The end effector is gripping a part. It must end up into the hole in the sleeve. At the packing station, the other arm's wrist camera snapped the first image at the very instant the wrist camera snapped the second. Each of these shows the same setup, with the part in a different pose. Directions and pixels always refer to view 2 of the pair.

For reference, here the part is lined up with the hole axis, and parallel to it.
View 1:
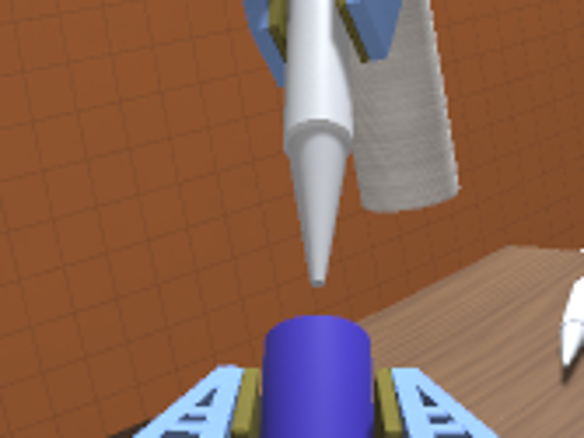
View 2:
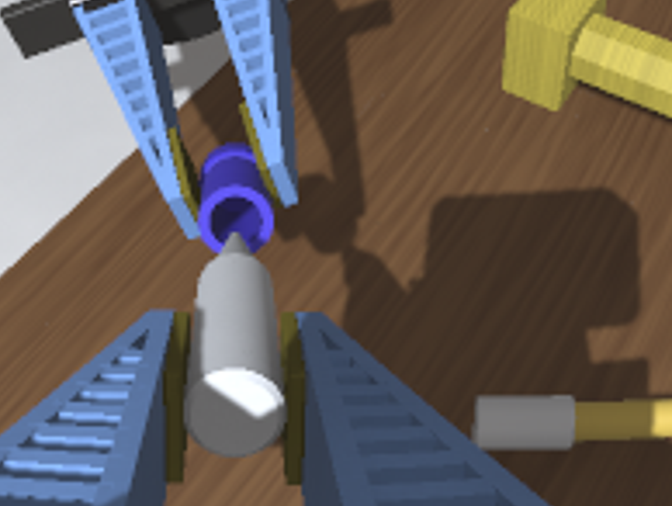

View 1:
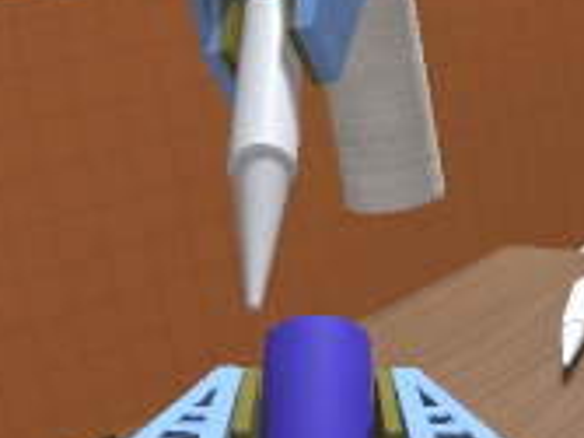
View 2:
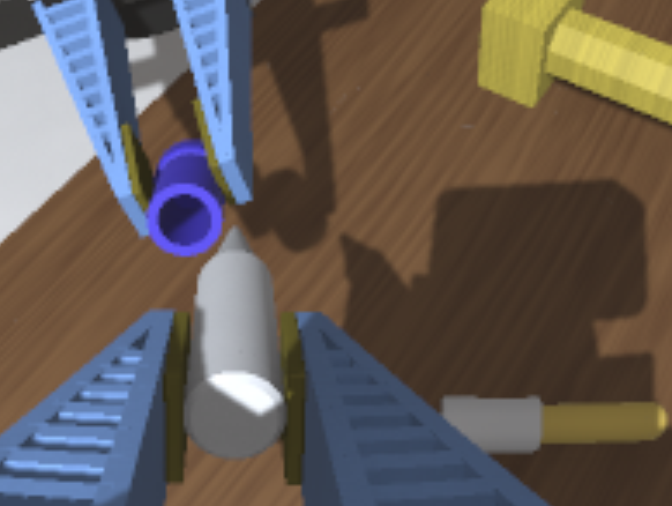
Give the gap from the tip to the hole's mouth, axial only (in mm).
10 mm

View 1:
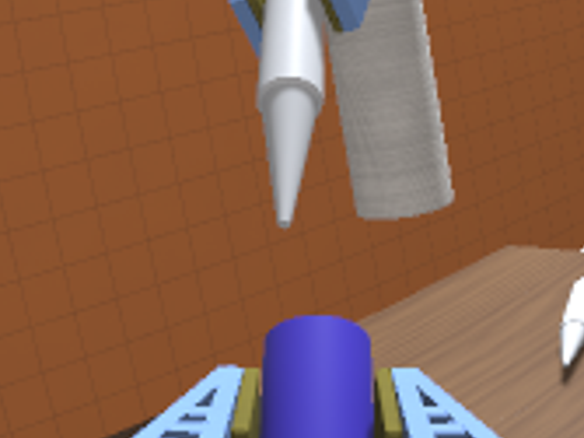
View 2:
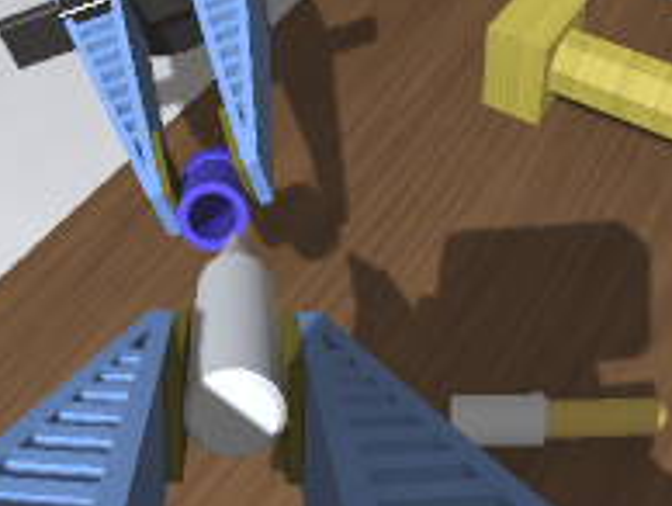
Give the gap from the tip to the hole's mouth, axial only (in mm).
26 mm
